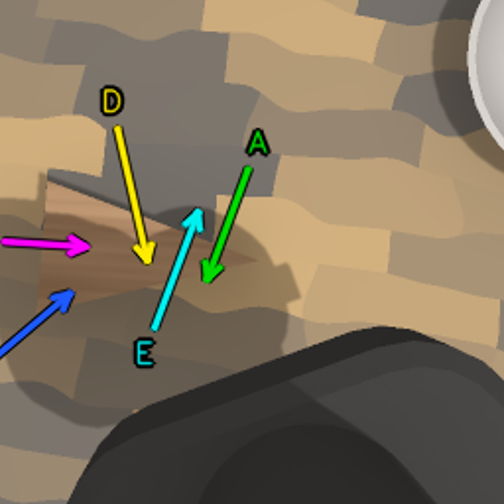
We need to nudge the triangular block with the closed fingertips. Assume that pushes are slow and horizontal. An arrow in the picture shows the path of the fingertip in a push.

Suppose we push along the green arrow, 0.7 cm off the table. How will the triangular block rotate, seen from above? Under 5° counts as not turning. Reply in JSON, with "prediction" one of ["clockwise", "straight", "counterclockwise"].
{"prediction": "clockwise"}
